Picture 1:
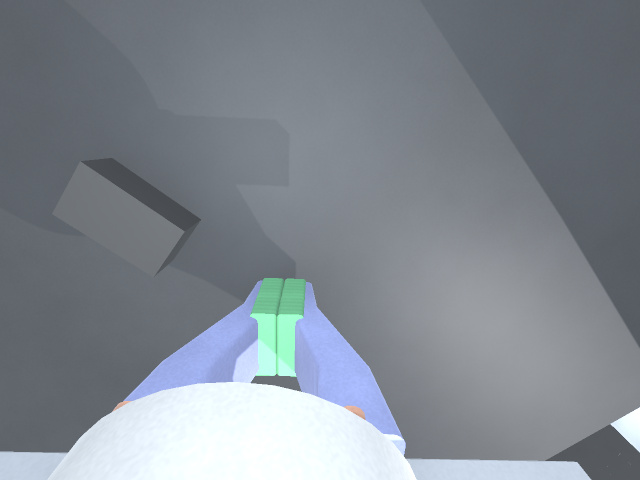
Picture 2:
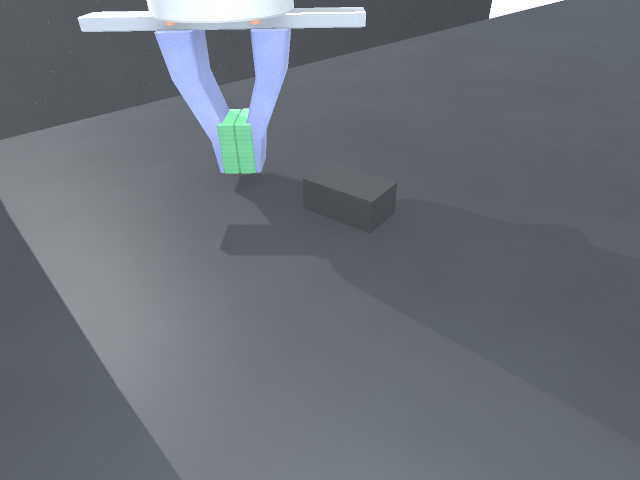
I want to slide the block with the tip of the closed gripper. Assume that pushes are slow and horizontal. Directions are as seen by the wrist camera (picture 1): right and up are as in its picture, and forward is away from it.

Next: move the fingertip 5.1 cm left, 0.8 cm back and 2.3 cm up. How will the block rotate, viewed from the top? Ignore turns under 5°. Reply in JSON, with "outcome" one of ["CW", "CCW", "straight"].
{"outcome": "CW"}

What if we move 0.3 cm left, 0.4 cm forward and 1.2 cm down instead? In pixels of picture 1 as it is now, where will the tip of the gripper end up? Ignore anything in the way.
(277, 332)
